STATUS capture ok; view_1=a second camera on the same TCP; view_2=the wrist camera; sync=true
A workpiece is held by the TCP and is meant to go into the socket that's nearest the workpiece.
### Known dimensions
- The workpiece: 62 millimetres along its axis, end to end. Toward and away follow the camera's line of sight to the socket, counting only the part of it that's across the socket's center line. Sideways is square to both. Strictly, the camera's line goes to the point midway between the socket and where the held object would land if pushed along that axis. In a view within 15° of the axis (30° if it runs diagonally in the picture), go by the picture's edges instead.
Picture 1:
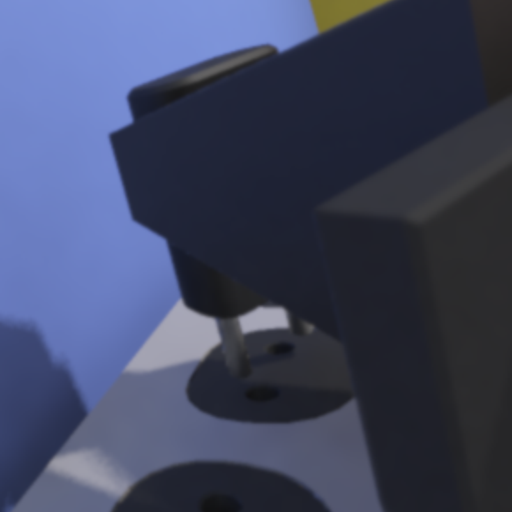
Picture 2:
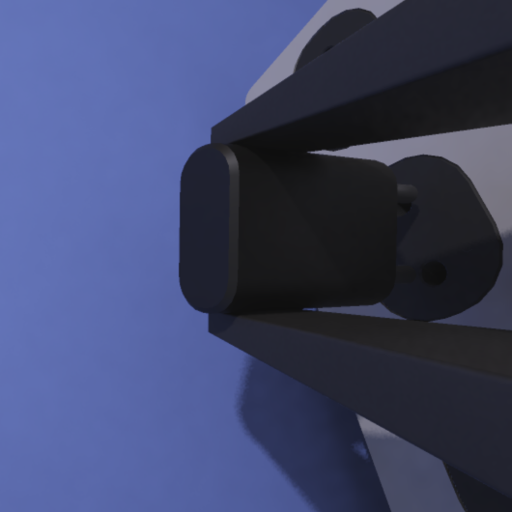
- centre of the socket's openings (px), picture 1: [271, 368]
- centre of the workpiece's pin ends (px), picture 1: [272, 352]
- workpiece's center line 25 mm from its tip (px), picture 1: [244, 242]
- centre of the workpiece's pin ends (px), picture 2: [408, 234]
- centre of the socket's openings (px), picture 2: [415, 237]
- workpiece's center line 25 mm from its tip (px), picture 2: [335, 232]
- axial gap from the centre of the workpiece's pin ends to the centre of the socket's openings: 3.8 mm
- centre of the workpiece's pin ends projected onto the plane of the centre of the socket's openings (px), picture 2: [420, 235]
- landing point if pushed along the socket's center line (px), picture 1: [277, 369]
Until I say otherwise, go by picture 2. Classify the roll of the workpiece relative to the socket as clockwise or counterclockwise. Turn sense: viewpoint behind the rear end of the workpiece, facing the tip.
clockwise
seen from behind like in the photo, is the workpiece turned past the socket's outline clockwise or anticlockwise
clockwise
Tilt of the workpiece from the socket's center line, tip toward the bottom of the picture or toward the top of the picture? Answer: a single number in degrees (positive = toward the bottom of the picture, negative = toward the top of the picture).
-2
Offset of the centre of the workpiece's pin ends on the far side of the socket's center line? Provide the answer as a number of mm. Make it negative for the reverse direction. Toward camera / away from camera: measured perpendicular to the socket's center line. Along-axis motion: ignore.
-1.2
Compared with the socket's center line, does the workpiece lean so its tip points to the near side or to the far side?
far side
